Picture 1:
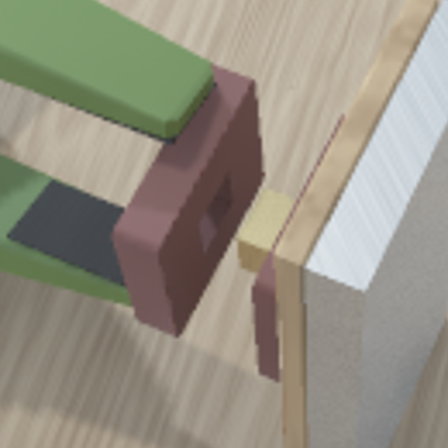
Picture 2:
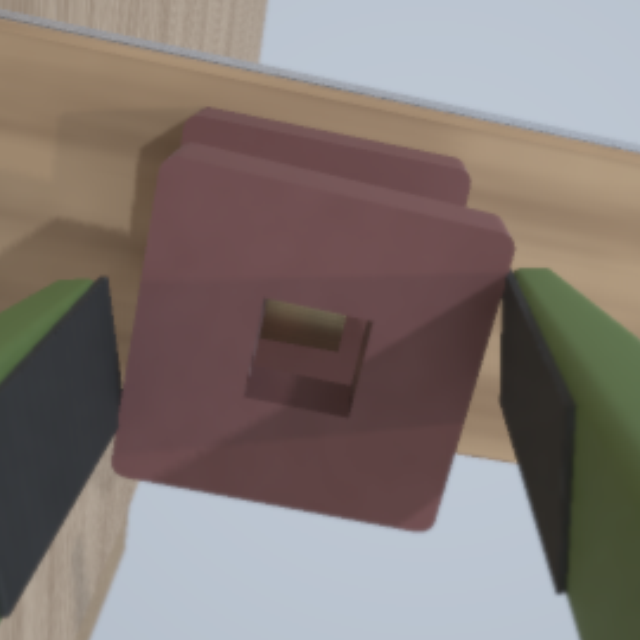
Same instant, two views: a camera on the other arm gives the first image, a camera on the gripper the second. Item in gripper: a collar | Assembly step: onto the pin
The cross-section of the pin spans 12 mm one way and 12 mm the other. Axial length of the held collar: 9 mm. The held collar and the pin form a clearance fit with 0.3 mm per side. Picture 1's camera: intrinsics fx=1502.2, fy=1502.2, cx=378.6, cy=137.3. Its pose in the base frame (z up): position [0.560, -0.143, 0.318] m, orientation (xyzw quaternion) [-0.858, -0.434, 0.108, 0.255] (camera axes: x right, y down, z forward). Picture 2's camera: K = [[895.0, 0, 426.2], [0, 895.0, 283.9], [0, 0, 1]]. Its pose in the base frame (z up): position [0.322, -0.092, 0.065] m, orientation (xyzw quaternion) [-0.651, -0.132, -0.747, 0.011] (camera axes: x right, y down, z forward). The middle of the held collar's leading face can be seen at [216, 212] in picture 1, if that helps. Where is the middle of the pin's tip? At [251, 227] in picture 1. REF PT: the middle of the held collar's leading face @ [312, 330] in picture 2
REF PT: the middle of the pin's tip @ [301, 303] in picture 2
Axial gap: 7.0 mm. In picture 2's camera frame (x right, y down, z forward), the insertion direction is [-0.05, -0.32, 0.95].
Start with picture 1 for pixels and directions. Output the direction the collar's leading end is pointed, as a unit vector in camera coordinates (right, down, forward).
[0.92, 0.35, -0.18]
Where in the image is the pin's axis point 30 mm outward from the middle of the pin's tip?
[113, 172]
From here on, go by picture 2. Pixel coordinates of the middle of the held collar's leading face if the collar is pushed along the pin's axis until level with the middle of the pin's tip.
[316, 311]
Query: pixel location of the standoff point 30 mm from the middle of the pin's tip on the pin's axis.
[278, 403]
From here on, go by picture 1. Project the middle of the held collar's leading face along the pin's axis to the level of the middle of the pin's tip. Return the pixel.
[249, 225]
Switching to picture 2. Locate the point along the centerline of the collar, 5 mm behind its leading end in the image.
[310, 345]
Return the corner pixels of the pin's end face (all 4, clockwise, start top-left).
[263, 252], [355, 269], [338, 352], [249, 336]
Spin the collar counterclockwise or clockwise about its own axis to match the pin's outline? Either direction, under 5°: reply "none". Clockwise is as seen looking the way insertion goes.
none
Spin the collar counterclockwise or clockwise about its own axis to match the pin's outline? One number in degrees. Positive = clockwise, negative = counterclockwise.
-2
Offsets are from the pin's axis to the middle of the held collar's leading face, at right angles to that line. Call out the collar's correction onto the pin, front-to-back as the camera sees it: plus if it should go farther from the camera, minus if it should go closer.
-0.7 mm
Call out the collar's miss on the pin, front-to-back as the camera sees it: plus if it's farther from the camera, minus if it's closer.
+0.7 mm
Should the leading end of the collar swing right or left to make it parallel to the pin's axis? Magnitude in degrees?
0°
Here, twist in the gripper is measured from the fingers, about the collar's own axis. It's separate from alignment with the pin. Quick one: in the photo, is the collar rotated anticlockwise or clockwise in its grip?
It's rotated clockwise in its grip.
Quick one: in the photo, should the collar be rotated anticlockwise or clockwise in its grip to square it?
It should be rotated anticlockwise in its grip.
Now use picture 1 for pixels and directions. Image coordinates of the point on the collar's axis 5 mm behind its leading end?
[193, 203]
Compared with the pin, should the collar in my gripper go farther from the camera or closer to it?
It should go farther from the camera.
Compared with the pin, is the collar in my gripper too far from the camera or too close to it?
It's too close to the camera.
